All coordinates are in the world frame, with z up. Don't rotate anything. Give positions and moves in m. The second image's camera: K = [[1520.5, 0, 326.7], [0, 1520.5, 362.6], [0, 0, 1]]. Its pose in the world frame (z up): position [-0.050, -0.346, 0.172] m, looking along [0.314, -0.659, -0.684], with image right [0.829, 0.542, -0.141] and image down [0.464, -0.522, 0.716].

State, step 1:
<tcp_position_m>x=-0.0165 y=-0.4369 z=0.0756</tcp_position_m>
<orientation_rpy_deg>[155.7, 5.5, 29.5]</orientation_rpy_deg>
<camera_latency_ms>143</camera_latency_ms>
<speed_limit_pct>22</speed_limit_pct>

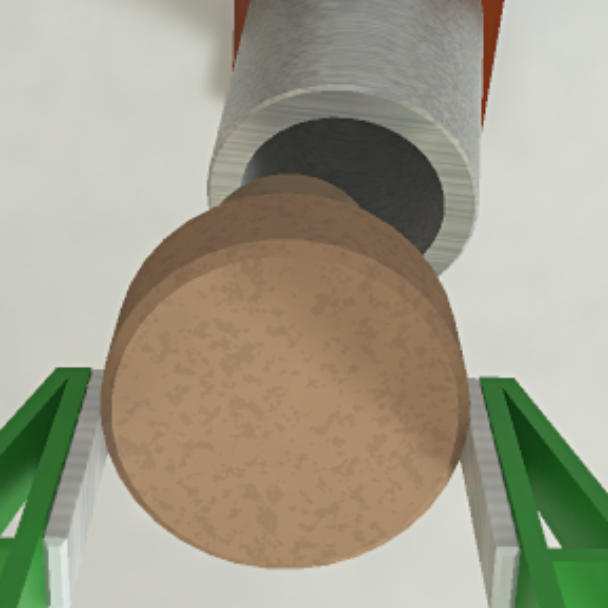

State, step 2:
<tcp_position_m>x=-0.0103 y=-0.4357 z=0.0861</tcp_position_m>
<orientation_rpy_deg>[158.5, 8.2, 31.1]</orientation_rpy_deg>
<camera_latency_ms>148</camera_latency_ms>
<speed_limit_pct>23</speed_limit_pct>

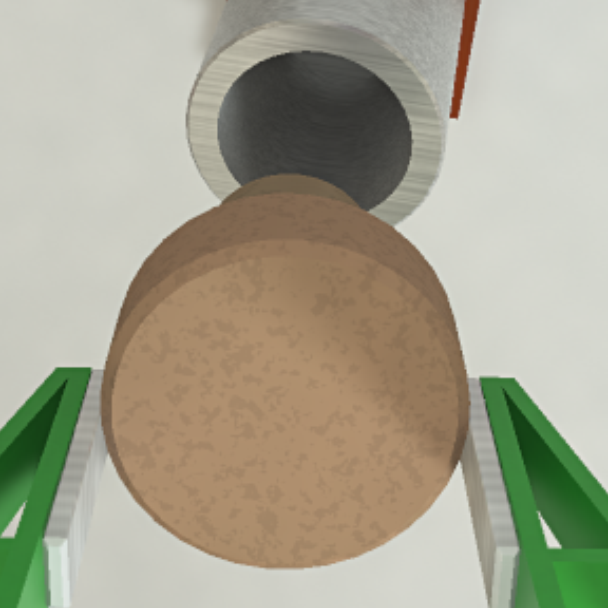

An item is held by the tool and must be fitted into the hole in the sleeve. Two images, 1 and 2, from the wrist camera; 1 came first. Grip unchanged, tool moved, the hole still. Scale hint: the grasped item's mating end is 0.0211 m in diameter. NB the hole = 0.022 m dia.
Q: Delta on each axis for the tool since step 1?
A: x=0.0062 y=0.0012 z=0.0105

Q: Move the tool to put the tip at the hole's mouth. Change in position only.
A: x=0.0008 y=-0.0029 z=-0.0231
